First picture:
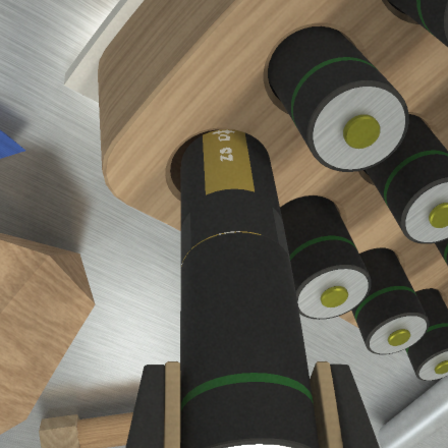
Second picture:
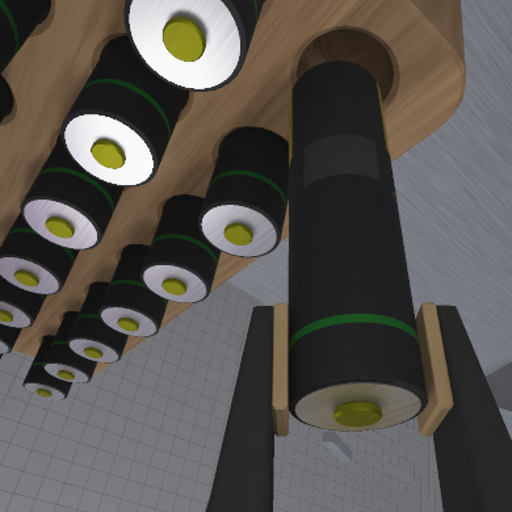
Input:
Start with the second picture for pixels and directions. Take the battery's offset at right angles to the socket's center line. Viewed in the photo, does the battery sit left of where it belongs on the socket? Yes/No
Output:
Yes
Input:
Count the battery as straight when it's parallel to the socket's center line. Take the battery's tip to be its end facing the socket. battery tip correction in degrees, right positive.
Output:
8
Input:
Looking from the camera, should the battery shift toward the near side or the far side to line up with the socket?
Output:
Near side
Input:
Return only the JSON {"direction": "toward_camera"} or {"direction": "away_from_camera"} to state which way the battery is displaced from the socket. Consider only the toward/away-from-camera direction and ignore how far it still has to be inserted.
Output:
{"direction": "away_from_camera"}
